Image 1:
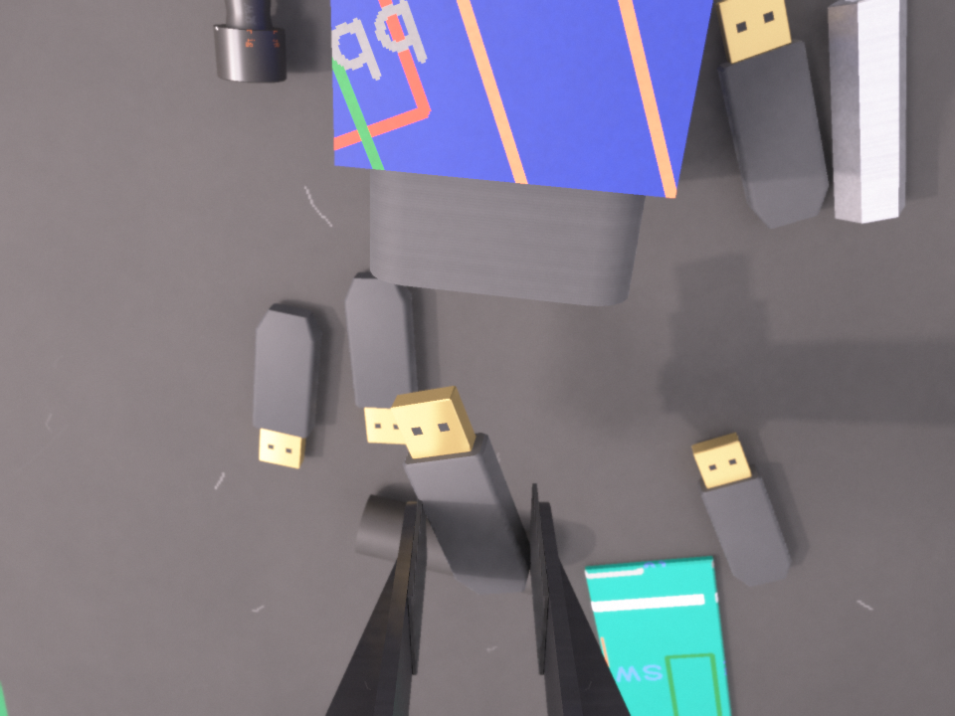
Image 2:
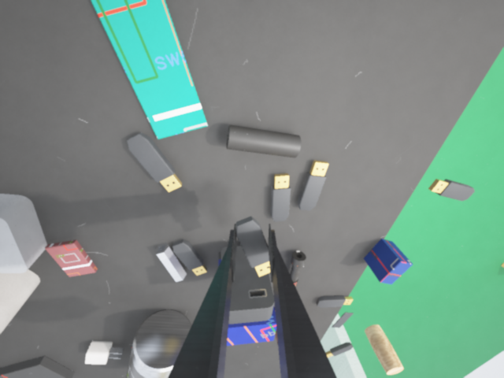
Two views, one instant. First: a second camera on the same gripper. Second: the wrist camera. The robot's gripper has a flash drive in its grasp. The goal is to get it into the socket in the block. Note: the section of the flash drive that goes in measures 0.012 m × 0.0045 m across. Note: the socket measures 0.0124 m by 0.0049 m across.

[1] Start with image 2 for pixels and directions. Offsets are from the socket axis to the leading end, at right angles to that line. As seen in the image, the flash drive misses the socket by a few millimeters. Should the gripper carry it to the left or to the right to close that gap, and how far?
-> To the left, 4.1 mm
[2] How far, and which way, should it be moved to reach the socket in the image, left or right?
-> 4.1 mm left
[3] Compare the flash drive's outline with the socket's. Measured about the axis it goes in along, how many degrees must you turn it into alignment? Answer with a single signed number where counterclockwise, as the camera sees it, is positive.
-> -4.7 degrees
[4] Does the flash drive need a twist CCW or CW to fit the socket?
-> It needs a 4.7° twist CW.
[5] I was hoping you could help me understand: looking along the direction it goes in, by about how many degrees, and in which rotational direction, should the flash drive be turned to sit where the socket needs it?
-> 4.7° clockwise
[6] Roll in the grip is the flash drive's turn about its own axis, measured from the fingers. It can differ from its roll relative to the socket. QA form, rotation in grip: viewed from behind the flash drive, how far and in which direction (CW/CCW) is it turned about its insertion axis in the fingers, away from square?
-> 11.8° CCW
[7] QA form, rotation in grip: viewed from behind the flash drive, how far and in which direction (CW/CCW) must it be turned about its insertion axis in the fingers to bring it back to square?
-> 11.8° CW
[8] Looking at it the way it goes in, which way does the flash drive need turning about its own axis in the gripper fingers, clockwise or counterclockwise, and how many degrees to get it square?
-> 11.8° clockwise
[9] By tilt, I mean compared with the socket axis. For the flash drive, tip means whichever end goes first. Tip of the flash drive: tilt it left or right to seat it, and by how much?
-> Left by 21.6°
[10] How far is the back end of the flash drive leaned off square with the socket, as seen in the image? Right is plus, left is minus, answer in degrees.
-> -21.6°
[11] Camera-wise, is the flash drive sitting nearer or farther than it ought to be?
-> farther
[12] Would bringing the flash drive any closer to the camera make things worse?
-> No
